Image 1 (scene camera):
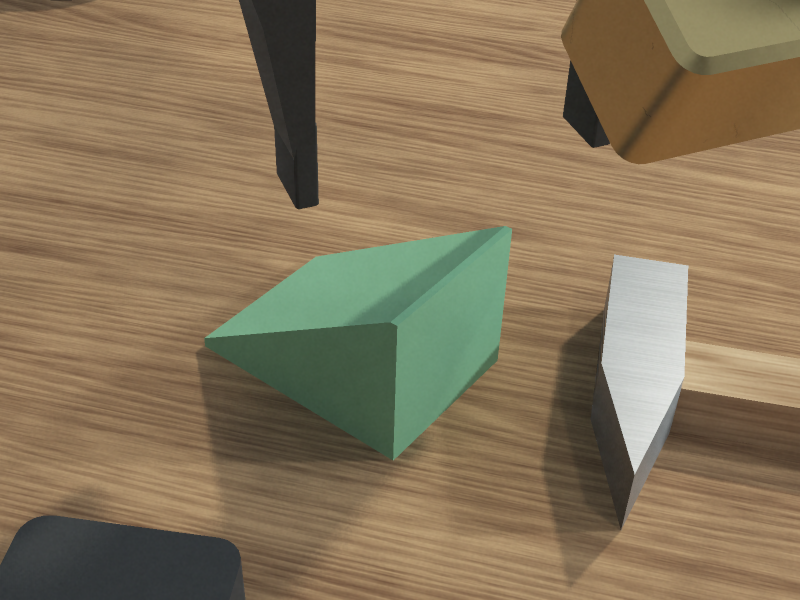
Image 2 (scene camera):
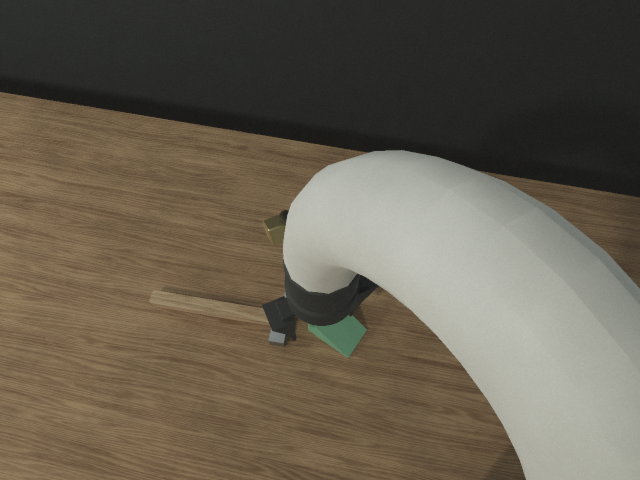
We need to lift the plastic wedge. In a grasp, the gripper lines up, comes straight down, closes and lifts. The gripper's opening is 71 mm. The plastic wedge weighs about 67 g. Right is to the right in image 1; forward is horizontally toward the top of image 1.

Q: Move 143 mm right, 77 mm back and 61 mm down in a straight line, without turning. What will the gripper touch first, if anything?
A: The plastic wedge
